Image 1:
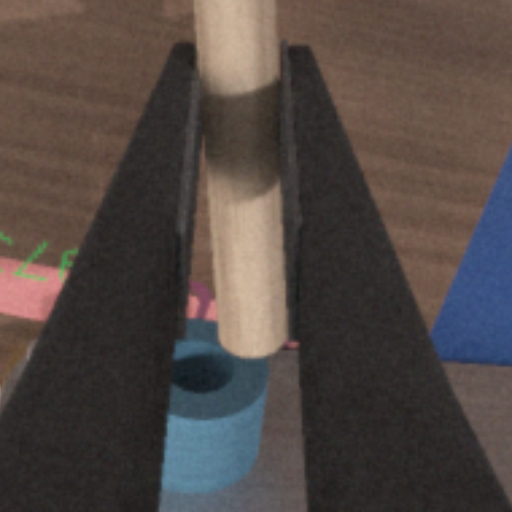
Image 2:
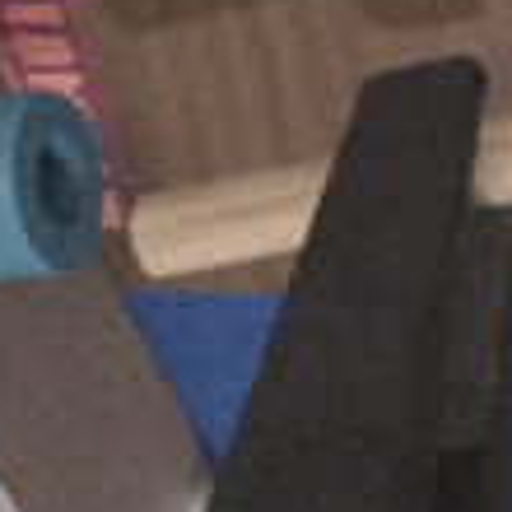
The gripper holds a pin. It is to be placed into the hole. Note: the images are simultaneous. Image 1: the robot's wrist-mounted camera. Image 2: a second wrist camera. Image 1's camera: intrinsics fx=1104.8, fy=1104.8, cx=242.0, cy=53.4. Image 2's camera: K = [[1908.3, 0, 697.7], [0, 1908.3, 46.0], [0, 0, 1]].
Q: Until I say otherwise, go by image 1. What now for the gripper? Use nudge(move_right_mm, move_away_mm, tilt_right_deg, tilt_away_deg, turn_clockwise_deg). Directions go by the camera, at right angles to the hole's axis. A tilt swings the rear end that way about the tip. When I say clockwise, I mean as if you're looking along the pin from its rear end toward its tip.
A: nudge(-5.6, 2.1, 8, 1, 0)
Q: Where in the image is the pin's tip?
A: (252,333)
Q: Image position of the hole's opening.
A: (198,366)
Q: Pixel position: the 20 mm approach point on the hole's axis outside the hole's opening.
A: (213,222)
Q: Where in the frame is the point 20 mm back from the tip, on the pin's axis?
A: (244,179)
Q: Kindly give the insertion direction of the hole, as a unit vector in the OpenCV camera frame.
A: [-0.10, 0.88, 0.46]
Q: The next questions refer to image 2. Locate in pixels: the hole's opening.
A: (60,180)
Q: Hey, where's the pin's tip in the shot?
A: (155,235)
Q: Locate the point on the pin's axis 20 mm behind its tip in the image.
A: (359,190)
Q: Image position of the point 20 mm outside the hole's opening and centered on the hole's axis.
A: (275,157)
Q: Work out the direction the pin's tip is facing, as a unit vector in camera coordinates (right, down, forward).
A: [-0.94, 0.22, 0.25]
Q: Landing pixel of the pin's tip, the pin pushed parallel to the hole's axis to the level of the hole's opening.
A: (75,243)
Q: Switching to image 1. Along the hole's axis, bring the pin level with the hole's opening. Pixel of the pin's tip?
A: (246,385)
